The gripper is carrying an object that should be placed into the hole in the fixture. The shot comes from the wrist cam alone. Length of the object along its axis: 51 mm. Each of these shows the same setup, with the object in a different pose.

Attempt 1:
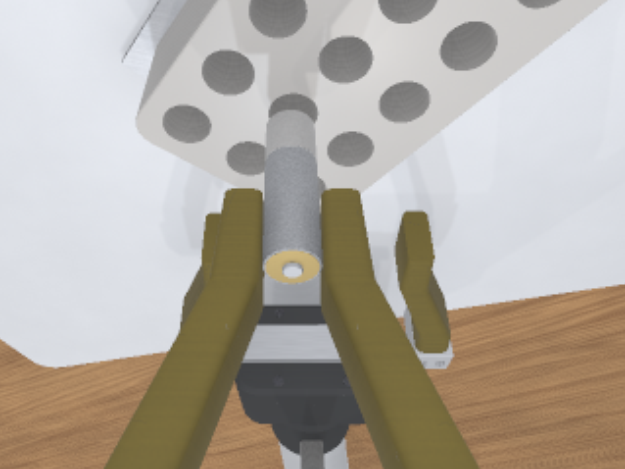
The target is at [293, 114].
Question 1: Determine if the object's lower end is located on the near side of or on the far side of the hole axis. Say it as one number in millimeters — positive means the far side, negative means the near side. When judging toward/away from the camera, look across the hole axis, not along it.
-1.4
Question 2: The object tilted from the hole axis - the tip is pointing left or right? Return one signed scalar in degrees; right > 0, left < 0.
-1
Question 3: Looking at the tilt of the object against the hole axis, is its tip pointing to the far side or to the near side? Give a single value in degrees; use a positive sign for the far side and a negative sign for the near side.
0
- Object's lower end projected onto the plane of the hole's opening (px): [290, 110]
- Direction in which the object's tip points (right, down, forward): [0.00, -0.77, 0.64]
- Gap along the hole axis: 8.4 mm

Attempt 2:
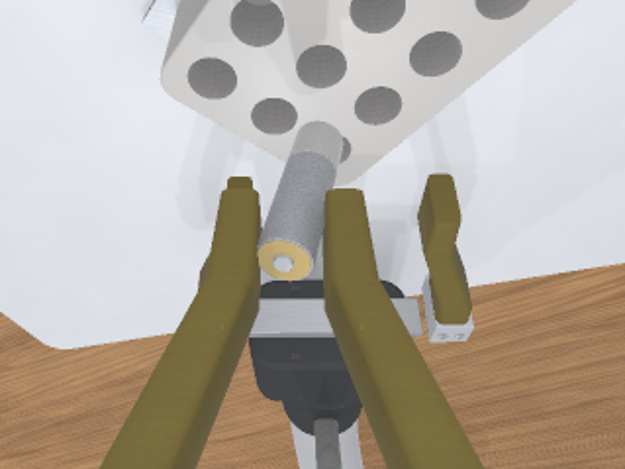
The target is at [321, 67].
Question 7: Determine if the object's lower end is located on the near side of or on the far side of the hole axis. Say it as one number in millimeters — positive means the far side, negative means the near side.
+13.5
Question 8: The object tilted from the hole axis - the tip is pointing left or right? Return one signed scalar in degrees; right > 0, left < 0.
+11
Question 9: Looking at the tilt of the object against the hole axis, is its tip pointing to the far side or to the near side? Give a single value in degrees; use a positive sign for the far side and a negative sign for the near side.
+8
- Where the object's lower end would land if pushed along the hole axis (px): [318, 104]
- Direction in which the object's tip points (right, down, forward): [0.22, -0.67, 0.71]
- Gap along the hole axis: 17.5 mm

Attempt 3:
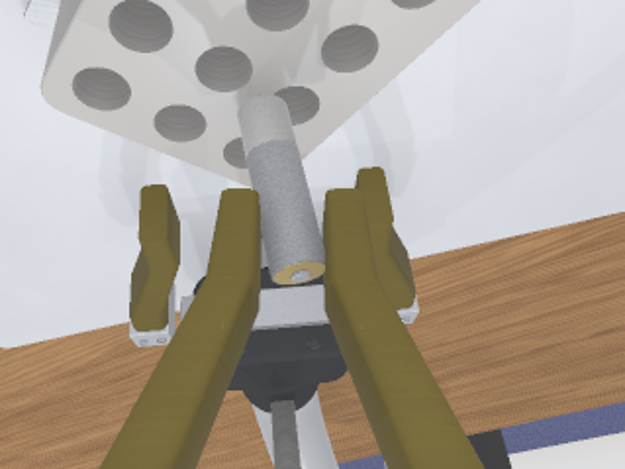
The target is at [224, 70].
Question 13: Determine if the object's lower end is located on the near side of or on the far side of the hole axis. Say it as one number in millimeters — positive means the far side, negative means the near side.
+12.6
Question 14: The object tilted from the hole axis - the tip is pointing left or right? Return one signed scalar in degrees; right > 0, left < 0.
-7
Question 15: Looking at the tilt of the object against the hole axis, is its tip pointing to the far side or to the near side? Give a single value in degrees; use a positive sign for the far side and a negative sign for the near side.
-7
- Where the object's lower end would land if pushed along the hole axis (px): [261, 103]
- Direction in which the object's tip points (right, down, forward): [-0.20, -0.87, 0.44]
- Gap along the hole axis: 2.8 mm

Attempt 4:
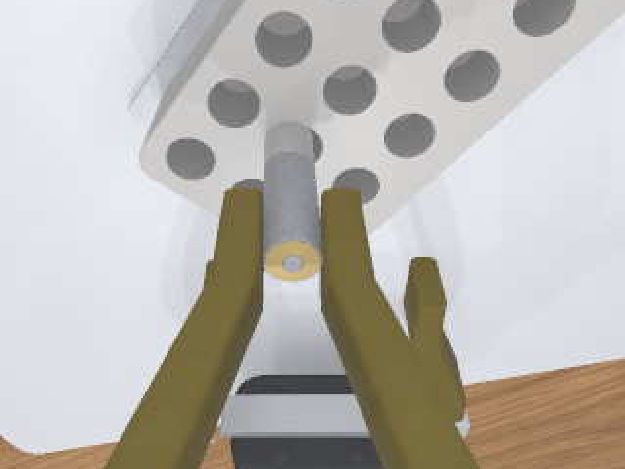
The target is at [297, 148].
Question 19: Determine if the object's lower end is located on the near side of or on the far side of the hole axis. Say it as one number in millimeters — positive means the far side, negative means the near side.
-2.9
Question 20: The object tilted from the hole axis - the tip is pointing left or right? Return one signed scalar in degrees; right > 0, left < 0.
-1
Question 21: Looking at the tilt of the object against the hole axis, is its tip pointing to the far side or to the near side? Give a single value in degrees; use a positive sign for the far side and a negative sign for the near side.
-3
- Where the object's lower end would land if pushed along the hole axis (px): [288, 139]
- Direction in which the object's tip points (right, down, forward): [-0.01, -0.67, 0.74]
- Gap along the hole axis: 0.5 mm

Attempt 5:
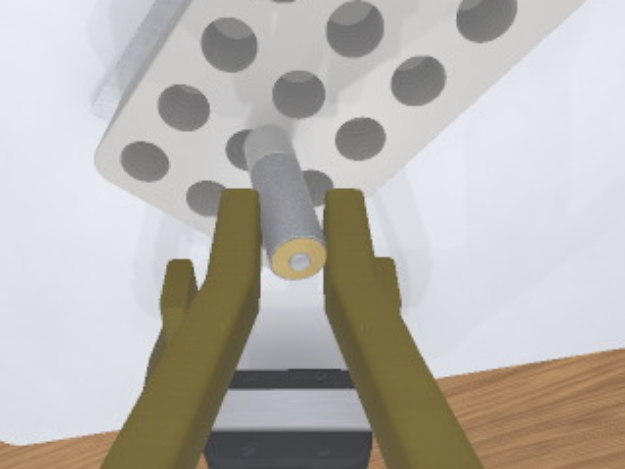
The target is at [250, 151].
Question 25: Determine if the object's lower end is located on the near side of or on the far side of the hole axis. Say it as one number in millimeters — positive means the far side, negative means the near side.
-3.6
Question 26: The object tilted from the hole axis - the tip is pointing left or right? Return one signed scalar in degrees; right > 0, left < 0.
-10
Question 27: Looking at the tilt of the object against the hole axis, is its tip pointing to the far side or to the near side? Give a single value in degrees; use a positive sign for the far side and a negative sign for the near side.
+1
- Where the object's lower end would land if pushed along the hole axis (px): [267, 142]
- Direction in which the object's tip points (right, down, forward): [-0.17, -0.64, 0.75]
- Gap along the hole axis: 1.3 mm

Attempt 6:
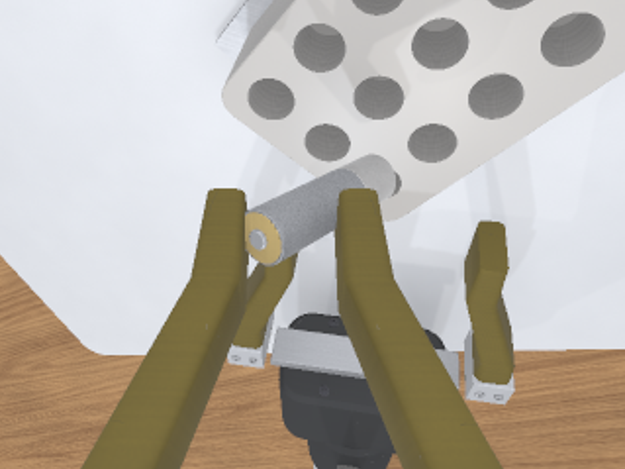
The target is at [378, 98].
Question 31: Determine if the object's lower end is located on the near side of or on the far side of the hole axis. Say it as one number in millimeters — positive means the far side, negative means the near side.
+14.2
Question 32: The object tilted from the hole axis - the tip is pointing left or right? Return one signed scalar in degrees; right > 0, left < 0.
+30
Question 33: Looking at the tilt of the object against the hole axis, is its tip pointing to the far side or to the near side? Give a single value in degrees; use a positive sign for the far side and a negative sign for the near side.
+18
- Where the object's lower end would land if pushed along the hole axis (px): [379, 137]
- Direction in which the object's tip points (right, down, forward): [0.65, -0.34, 0.68]
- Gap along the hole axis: 19.8 mm

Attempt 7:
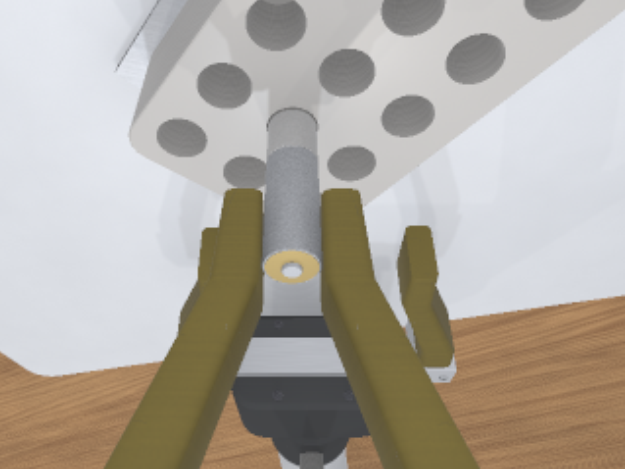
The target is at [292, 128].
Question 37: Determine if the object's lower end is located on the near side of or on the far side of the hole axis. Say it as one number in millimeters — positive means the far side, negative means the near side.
0.0
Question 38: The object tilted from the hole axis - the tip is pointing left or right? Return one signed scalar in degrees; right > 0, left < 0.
0
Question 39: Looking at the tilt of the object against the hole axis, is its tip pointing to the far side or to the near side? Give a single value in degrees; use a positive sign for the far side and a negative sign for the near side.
0
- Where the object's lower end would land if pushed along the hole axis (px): [292, 128]
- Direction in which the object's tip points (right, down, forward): [0.01, -0.77, 0.64]
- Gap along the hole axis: 0.2 mm

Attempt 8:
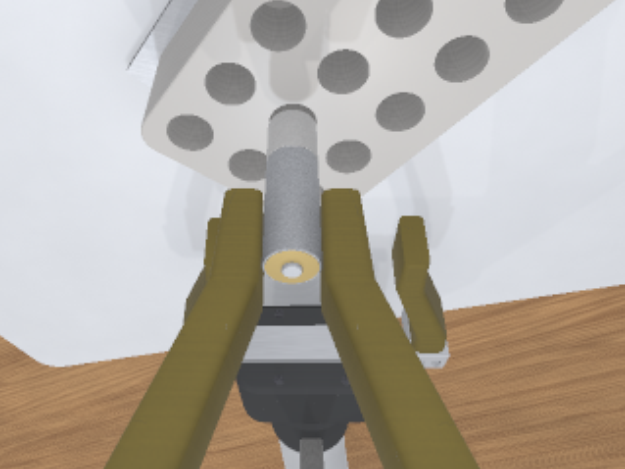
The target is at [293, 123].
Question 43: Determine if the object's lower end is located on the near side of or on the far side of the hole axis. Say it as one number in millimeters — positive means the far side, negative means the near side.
-7.0
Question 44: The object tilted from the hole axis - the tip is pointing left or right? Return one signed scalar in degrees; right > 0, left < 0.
0
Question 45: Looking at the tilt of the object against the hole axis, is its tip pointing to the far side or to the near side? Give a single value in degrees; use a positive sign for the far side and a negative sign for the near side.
0
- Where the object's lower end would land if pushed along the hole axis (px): [292, 105]
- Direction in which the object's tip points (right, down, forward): [0.01, -0.77, 0.64]
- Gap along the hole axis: 10.9 mm
